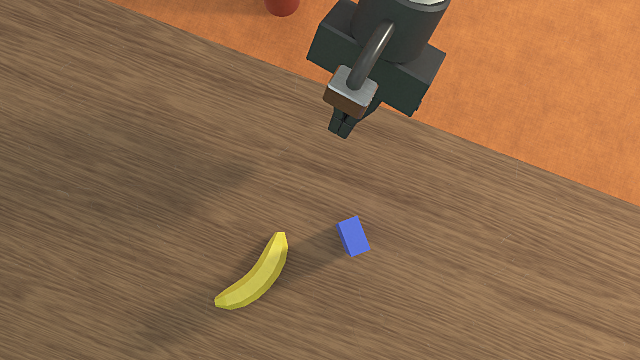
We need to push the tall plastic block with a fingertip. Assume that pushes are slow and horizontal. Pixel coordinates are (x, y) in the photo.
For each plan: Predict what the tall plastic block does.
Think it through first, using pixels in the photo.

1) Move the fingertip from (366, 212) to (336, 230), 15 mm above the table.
Center of mass: (351, 235)
Looking along the push, its line passes 13 mm right of the center of mass.
Pushing on the right turns it counterclockwise.
Answer: It slides, and turns counterclockwise by about 70° (seen from above).
